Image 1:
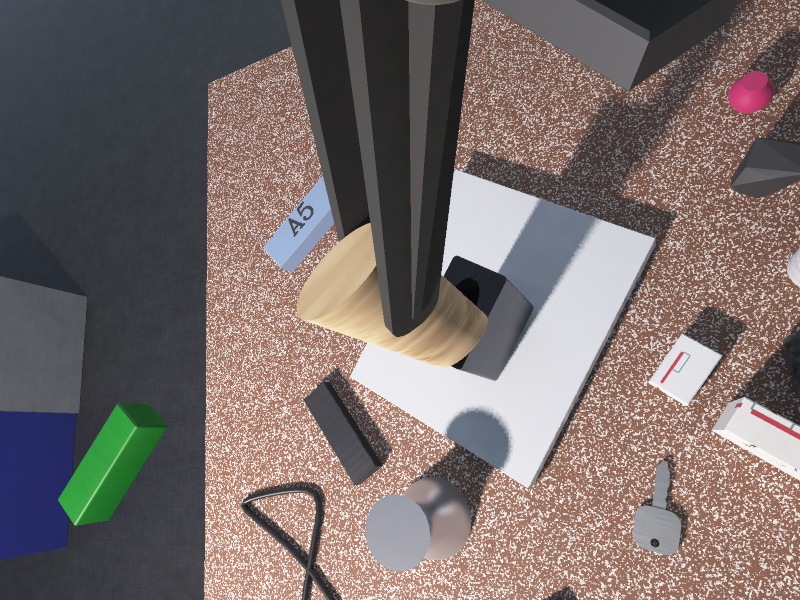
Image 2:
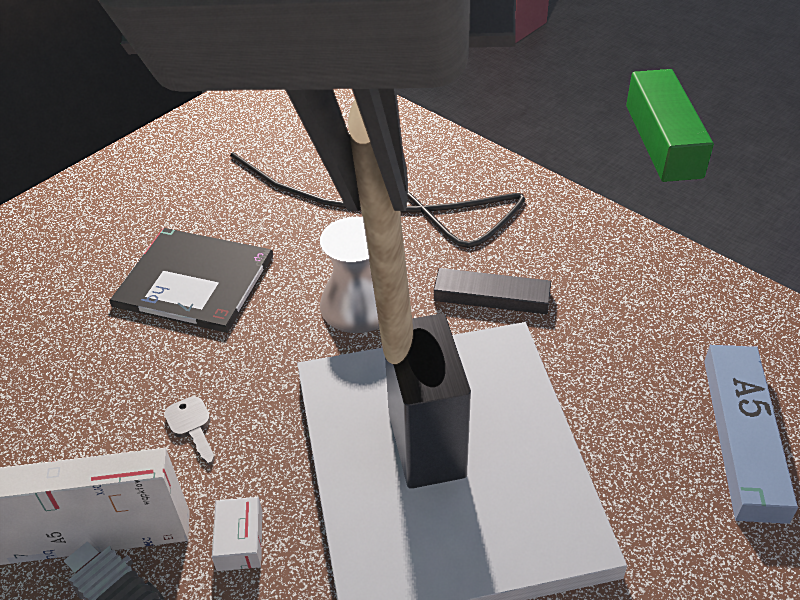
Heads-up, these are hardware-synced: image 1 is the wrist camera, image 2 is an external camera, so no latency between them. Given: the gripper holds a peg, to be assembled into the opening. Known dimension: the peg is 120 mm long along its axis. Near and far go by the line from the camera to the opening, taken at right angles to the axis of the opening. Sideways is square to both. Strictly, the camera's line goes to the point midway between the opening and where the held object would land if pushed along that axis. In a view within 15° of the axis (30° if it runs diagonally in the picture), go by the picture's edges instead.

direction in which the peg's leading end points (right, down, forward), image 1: [0.35, 0.21, 0.91]
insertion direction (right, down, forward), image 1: [0.41, 0.21, 0.89]
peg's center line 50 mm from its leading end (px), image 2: (387, 256)
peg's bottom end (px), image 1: (460, 340)
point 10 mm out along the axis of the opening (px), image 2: (425, 341)
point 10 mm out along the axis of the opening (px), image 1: (450, 306)
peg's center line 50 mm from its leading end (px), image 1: (427, 320)
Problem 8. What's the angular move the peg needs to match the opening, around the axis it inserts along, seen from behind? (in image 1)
17 degrees counterclockwise
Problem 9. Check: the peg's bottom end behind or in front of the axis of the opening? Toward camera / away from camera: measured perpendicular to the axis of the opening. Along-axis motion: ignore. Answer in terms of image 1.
in front
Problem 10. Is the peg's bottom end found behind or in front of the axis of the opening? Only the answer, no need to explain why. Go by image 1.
in front
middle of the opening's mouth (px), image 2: (425, 356)
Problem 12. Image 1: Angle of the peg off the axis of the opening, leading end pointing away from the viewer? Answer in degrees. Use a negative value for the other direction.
3
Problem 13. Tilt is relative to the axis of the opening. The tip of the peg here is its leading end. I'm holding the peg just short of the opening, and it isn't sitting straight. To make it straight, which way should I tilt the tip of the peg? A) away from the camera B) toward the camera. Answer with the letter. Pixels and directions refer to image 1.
B
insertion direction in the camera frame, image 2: [0.03, 0.69, 0.72]
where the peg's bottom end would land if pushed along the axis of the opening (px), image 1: (464, 341)
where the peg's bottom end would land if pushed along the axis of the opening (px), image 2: (397, 341)
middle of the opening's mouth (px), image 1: (457, 311)
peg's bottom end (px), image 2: (397, 334)
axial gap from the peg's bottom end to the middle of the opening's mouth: 4.5 mm
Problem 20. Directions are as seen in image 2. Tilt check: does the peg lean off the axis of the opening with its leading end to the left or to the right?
right
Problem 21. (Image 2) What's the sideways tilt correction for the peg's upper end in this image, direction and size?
Right, 3°
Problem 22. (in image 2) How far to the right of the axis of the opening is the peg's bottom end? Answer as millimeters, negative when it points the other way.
-12.0
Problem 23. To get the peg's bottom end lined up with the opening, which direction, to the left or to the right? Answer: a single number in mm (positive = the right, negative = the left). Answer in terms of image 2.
12.0
